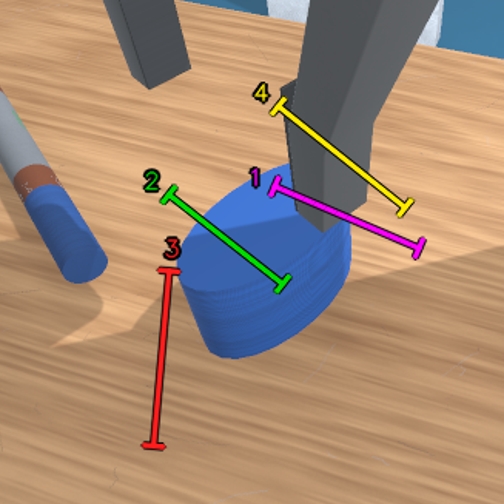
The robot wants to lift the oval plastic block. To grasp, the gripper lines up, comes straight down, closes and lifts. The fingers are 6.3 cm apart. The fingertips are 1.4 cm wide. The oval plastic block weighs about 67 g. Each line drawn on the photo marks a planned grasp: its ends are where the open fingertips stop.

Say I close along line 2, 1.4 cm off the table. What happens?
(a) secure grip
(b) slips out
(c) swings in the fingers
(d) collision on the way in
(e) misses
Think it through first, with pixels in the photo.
Open fingertips: [168, 194] and [282, 283]
Way in: a finger hits the oval plastic block at [257, 247].
Answer: d
